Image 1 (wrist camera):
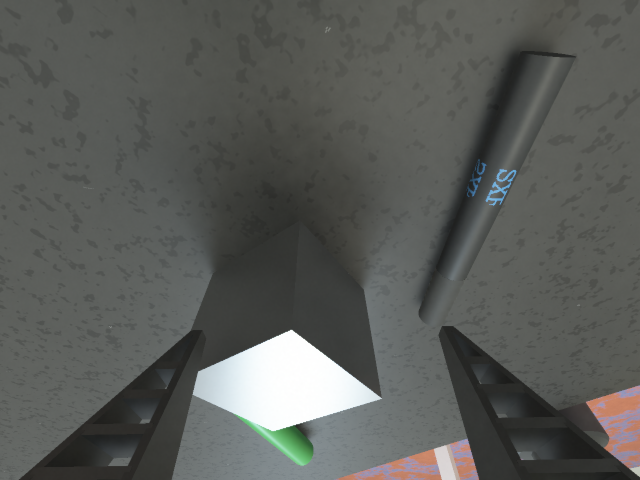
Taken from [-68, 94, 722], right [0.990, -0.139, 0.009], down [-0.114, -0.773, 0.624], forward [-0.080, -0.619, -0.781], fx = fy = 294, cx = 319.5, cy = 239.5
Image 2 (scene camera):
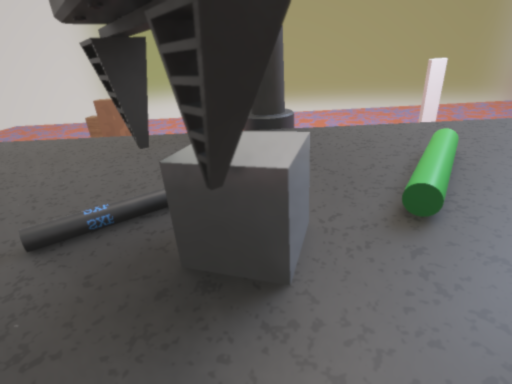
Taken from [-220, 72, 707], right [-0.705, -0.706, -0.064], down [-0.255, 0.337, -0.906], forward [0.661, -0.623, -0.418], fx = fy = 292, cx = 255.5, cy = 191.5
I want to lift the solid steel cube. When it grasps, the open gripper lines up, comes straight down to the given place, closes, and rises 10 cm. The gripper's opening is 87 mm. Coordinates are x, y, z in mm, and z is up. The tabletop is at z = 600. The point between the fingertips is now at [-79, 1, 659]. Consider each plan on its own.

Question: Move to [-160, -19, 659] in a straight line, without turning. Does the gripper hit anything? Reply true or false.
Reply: true

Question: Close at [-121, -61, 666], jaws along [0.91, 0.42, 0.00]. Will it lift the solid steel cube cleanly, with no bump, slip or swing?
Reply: No.

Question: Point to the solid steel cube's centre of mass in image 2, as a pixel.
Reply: [247, 197]
